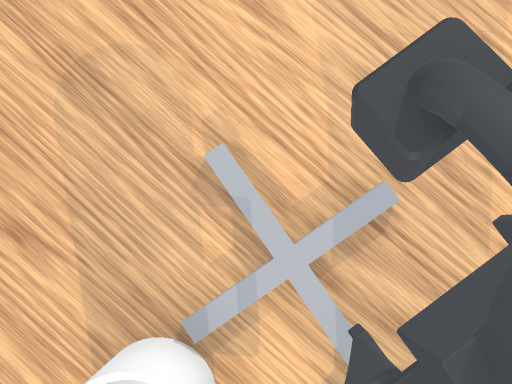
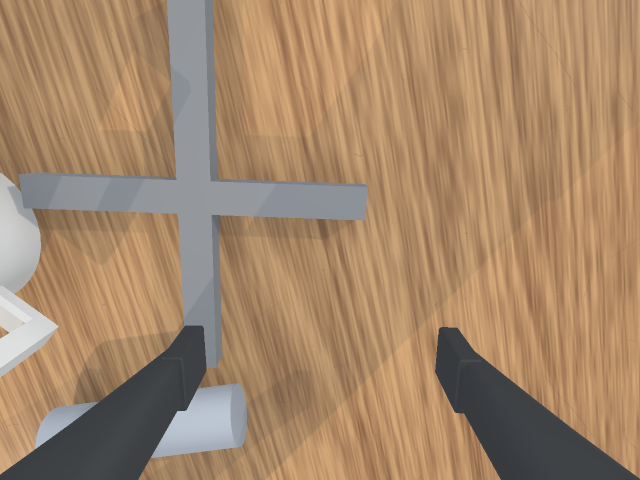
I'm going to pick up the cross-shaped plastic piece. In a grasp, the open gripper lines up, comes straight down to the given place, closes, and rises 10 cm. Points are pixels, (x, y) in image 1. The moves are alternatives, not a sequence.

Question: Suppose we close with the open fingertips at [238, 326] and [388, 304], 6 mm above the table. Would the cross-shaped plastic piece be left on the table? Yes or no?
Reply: Yes

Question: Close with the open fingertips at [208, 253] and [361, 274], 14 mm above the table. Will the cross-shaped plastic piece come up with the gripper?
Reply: No.
